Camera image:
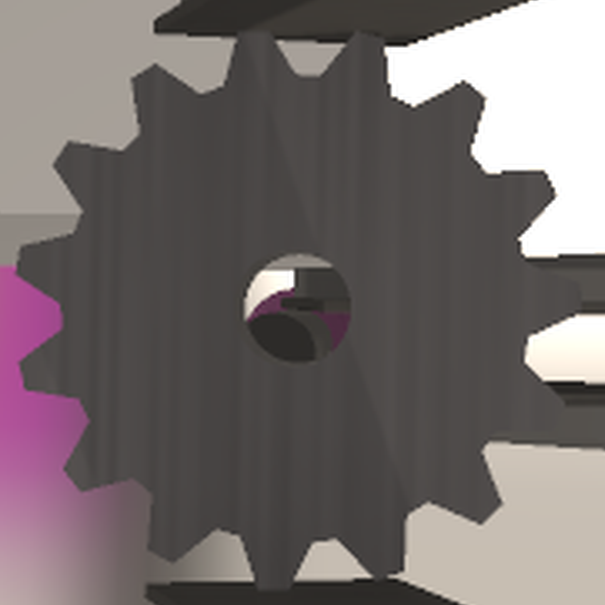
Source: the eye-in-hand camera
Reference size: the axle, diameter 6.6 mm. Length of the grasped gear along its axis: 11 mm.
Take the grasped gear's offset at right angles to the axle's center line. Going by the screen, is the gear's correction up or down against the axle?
The correction is down on the screen.

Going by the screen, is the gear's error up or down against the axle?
The error is up on the screen.

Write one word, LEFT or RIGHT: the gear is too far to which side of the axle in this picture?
RIGHT

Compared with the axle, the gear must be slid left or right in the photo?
Left

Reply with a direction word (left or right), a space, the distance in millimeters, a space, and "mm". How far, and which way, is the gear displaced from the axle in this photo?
right 2.4 mm
